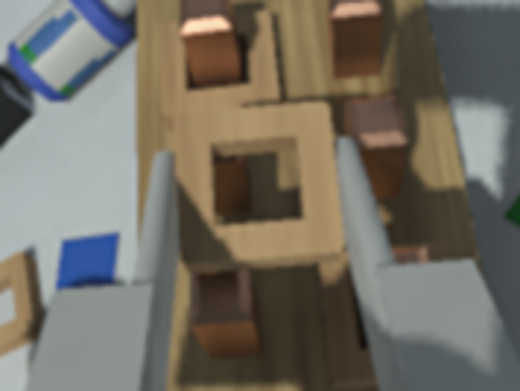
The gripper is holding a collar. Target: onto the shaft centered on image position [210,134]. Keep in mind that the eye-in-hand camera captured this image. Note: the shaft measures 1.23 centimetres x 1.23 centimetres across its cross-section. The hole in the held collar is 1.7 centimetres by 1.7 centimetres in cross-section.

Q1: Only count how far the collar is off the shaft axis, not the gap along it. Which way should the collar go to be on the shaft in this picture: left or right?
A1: left
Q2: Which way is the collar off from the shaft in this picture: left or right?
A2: right
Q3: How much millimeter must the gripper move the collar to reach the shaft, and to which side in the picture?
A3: 7 mm to the left
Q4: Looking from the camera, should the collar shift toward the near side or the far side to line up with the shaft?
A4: Far side
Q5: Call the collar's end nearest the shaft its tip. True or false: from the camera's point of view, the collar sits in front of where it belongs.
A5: True
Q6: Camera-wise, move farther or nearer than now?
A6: Farther
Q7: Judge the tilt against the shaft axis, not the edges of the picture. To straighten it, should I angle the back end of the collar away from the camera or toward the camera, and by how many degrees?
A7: Away from the camera, 8.4 degrees
